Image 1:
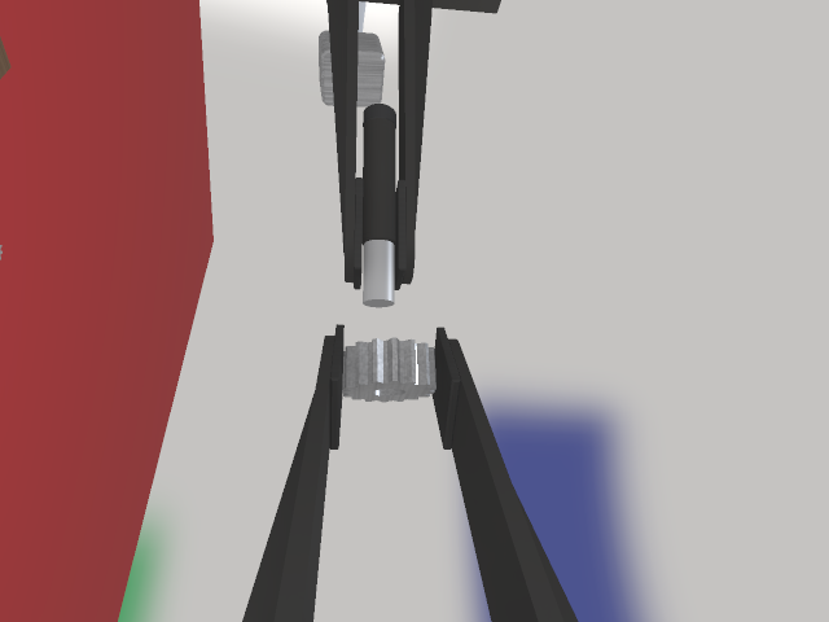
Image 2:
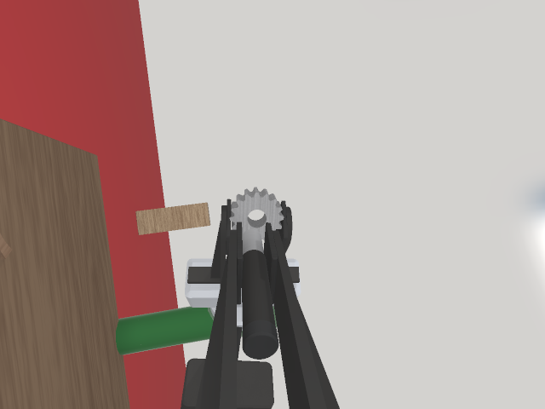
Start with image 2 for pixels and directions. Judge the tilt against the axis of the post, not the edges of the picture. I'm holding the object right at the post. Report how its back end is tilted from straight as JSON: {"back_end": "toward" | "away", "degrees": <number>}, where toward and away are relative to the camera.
{"back_end": "away", "degrees": 7.5}

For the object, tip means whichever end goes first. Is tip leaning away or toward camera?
toward

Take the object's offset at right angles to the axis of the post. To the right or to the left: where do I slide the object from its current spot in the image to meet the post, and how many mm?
To the left, 4 mm

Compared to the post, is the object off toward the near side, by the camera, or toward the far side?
Toward the near side, 3 mm.
